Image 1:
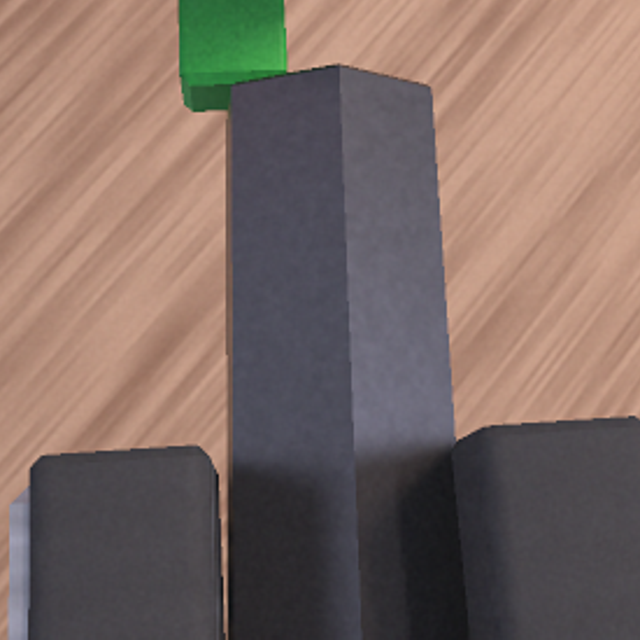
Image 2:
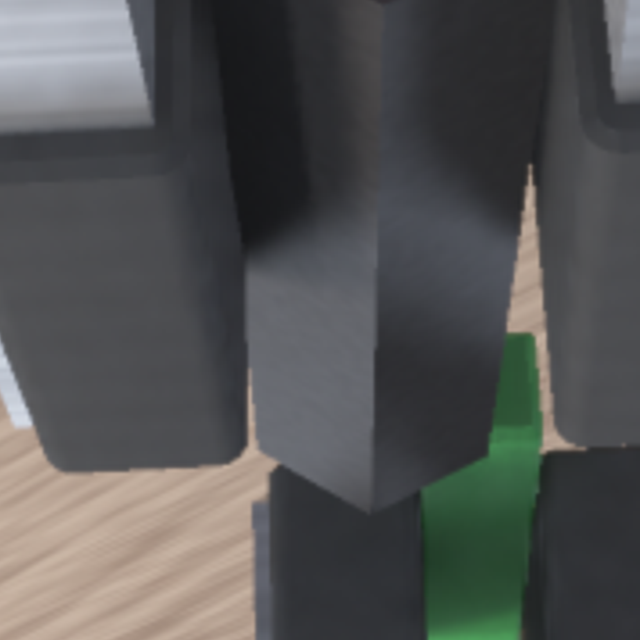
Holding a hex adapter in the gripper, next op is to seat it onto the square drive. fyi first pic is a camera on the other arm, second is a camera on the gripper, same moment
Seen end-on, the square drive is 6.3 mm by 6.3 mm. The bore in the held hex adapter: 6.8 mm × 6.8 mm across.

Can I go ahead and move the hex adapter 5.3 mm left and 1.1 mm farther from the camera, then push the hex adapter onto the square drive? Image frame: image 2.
No. That move goes the wrong way. Roll the hex adapter 4° counterclockwise, as seen from its tail end. Shift the hex adapter 5.3 mm right and 1.1 mm farther from the camera. Then guide it straight on.
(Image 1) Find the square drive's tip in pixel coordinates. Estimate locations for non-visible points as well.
(234, 97)
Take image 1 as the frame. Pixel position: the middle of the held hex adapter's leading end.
(325, 101)
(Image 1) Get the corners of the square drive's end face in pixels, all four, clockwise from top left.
(188, 85), (279, 81), (278, 108), (192, 112)
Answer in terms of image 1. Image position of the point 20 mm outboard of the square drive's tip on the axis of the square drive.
(247, 448)
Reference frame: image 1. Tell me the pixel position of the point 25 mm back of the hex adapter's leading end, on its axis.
(341, 557)
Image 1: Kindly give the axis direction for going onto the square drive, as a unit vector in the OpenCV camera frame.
[-0.05, -0.92, 0.39]
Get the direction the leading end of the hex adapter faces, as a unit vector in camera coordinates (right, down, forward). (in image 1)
[-0.02, -0.91, 0.42]
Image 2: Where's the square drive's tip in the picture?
(478, 383)
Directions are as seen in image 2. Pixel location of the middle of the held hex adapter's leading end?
(374, 395)
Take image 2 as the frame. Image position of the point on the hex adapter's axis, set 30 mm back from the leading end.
(382, 68)
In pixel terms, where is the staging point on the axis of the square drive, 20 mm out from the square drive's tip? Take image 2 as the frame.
(489, 175)
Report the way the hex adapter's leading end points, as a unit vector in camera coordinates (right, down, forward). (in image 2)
[-0.02, 0.41, 0.91]
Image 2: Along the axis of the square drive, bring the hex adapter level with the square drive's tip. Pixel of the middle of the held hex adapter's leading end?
(374, 402)
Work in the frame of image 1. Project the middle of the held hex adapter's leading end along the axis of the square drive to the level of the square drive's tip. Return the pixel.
(324, 89)
